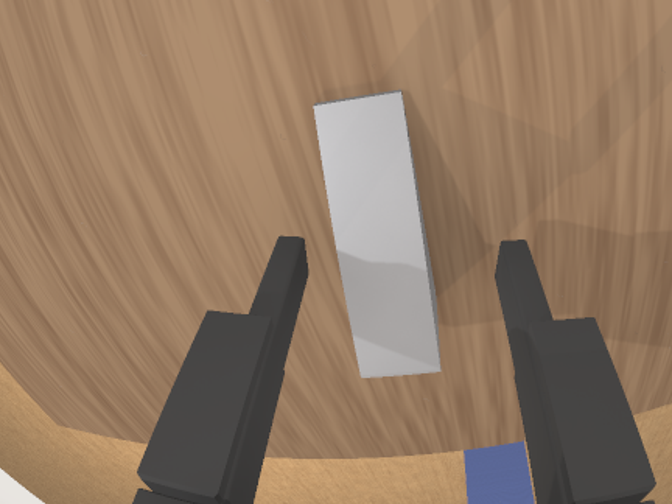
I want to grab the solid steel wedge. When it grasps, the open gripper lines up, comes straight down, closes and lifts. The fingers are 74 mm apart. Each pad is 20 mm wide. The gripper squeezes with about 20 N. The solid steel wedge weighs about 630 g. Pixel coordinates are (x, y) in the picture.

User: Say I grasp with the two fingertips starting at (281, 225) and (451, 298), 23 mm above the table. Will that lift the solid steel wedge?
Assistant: No.
